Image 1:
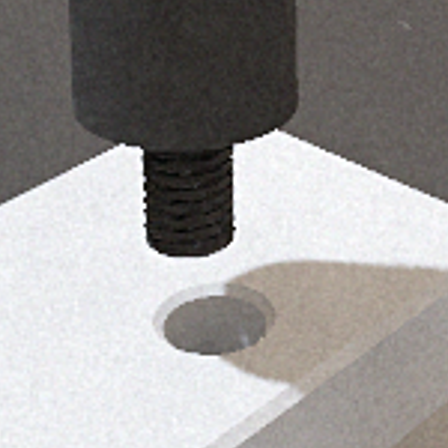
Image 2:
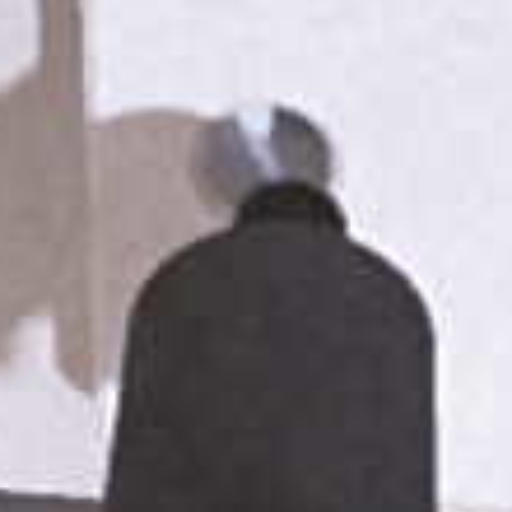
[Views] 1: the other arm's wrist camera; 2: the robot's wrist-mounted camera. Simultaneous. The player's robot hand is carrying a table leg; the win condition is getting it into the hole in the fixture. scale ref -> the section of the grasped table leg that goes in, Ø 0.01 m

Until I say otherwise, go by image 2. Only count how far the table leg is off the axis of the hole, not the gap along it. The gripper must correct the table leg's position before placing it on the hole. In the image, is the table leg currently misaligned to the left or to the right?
To the right

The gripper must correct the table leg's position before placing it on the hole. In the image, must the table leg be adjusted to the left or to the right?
To the left

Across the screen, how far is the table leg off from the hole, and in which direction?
2.7 mm to the right

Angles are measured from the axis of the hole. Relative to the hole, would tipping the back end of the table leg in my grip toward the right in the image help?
No

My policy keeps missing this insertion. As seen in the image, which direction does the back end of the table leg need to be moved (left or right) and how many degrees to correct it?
Left, 2 degrees

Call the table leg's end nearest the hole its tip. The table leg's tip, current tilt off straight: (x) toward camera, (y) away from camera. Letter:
x

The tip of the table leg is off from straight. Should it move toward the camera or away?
away

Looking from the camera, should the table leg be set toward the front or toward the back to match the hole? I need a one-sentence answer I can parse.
It should be set toward the back.

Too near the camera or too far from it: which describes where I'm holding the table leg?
Too near the camera.
